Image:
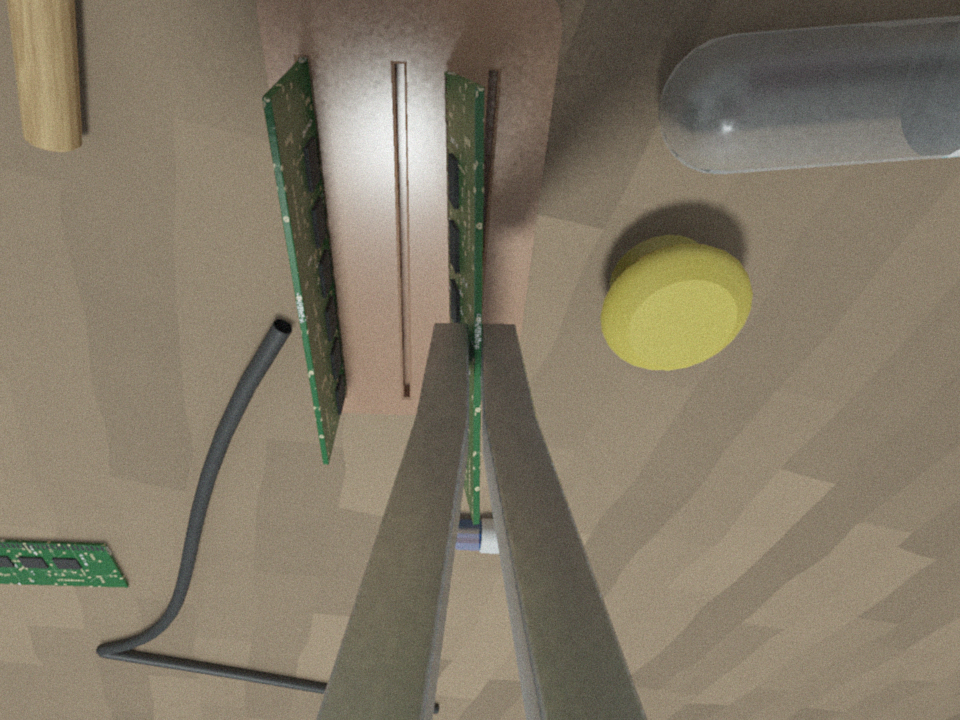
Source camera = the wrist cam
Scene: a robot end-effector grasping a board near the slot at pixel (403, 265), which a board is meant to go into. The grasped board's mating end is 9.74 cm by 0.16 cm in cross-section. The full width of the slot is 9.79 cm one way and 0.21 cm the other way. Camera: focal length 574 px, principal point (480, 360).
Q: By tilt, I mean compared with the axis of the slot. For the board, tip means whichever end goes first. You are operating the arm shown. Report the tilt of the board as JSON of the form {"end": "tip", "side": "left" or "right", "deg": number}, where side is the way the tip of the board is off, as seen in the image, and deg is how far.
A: {"end": "tip", "side": "left", "deg": 9}
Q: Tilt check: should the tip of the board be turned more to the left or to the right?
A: right
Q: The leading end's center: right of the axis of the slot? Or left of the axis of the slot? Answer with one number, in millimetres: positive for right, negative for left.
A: +12.9
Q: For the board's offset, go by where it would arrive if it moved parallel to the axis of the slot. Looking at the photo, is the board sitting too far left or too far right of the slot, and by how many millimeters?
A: Too far right, 12.9 mm
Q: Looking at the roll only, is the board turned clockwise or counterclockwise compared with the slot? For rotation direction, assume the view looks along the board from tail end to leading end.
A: Counterclockwise
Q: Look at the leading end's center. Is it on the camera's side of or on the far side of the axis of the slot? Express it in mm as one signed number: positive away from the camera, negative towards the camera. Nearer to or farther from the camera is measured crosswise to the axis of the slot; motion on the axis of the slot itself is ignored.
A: -1.9
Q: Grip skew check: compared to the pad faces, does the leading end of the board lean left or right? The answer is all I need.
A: Left
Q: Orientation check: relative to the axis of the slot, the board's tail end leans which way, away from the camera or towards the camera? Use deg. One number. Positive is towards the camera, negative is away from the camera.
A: +11
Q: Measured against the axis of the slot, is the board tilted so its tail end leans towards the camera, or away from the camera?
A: Towards
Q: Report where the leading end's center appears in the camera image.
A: (451, 286)
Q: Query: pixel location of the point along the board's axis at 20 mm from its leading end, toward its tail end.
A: (465, 320)
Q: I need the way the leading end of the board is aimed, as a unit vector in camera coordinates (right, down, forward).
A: [-0.20, -0.50, 0.85]
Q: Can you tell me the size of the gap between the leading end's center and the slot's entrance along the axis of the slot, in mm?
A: 10.6
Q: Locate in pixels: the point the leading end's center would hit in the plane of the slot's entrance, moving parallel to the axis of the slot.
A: (452, 264)
